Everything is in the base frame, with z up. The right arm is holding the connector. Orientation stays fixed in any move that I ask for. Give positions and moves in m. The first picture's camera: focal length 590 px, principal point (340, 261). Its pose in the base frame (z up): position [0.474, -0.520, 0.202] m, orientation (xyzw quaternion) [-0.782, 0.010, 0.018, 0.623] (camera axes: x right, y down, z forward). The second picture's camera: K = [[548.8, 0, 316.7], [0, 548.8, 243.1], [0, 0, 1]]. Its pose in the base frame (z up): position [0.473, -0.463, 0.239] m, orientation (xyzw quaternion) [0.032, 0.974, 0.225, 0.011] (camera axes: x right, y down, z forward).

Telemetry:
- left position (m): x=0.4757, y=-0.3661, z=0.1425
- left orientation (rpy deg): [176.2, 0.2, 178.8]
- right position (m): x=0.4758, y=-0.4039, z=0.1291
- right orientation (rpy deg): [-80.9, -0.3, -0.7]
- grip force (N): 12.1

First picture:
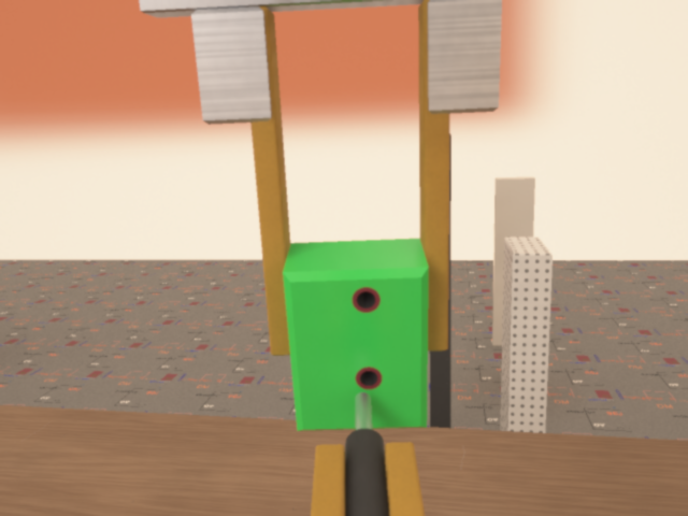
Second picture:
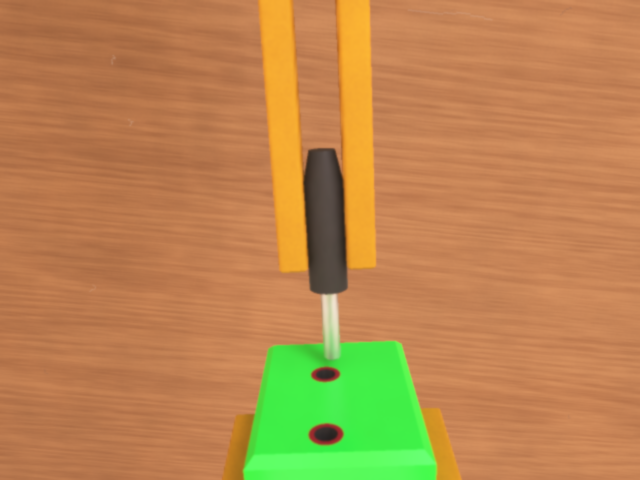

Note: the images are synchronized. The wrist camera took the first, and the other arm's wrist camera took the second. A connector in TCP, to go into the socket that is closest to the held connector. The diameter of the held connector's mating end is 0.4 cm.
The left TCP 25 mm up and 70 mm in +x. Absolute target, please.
x=0.5457, y=-0.3661, z=0.1675

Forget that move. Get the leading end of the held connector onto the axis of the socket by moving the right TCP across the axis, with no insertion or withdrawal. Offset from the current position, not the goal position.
x=0.0017, y=-0.0007, z=0.0045

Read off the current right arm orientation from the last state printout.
[-80.9, -0.3, -0.7]
